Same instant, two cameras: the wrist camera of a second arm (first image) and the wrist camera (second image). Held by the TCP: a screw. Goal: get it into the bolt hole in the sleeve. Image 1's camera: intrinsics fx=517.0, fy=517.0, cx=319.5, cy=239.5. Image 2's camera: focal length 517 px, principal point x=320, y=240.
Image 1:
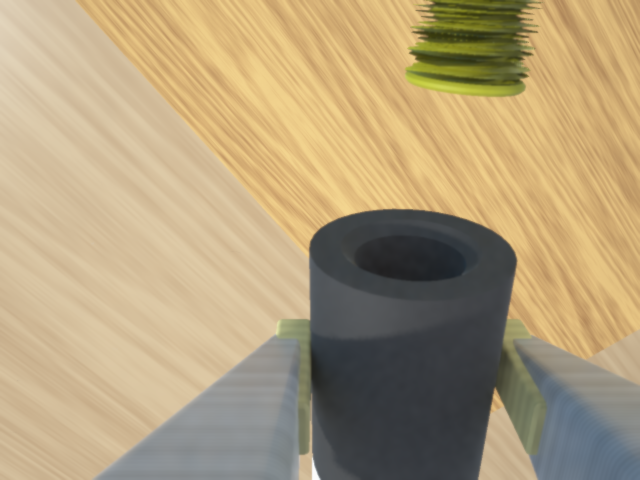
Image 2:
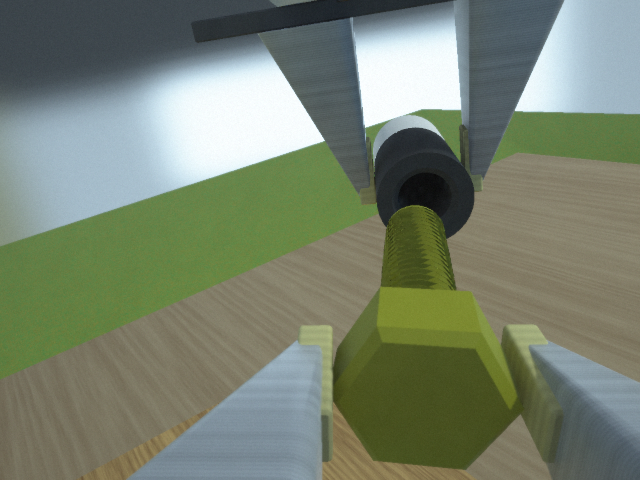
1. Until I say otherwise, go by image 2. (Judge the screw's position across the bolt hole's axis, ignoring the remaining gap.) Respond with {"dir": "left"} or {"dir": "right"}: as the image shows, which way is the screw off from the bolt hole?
{"dir": "left"}
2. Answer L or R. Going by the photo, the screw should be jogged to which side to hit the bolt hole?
R
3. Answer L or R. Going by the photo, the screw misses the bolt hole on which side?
L
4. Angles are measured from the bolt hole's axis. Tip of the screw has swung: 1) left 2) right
2
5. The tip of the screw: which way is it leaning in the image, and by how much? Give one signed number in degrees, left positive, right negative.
-3.8°
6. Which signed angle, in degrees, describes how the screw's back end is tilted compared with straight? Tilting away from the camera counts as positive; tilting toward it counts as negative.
-1.5°
